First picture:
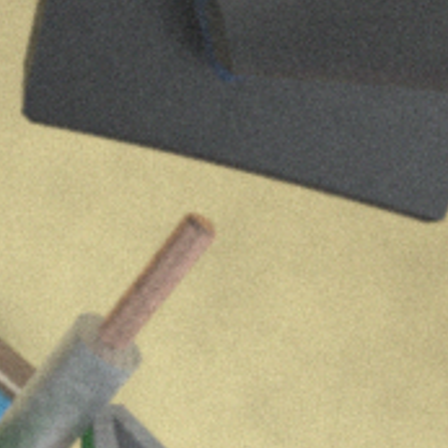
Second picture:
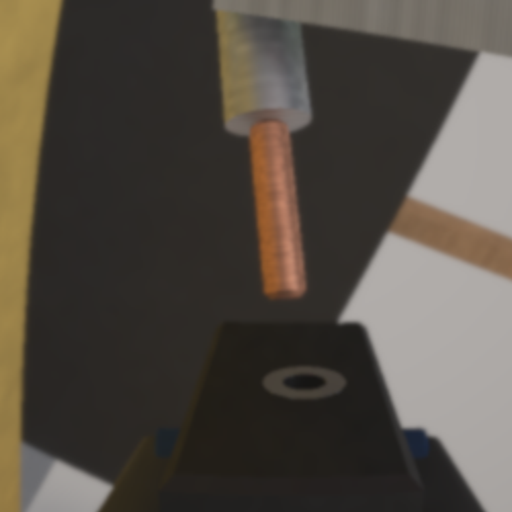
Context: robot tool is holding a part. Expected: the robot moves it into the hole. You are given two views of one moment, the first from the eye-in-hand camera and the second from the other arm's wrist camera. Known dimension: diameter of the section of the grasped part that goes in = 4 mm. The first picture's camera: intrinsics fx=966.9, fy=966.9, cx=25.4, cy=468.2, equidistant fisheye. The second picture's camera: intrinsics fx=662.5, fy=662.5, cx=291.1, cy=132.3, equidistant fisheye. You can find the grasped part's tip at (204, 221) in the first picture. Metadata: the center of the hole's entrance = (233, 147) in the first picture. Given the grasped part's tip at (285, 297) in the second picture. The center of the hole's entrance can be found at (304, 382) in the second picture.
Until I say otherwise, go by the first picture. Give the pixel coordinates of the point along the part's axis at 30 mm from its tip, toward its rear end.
(53, 410)
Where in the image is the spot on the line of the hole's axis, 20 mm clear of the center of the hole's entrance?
(176, 320)
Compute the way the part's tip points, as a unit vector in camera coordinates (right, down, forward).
[0.50, -0.62, -0.60]
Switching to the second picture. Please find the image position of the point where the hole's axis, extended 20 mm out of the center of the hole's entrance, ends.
(305, 186)
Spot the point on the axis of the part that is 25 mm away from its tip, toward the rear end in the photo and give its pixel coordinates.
(262, 61)
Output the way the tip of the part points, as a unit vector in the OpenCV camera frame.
[0.10, 0.95, -0.29]
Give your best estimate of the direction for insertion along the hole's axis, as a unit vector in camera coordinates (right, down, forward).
[0.00, 1.00, 0.02]
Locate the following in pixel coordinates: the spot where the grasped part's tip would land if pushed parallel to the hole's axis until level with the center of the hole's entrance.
(286, 382)
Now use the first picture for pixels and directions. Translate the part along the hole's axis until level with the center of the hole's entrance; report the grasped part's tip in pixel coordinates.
(229, 141)
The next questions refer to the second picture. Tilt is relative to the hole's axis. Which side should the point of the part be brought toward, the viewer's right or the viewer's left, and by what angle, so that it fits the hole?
The viewer's left, 6°
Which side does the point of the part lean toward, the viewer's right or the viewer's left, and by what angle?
The viewer's right, 6°
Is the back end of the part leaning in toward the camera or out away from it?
away
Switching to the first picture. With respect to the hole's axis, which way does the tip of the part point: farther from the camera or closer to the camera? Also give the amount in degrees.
Closer, 1°
